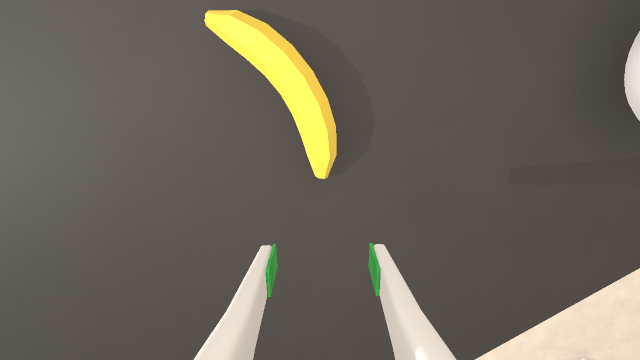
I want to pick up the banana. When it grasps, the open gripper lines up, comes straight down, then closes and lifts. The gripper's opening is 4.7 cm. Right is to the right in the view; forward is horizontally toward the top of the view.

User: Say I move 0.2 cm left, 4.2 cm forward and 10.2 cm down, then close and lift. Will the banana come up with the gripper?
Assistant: Yes
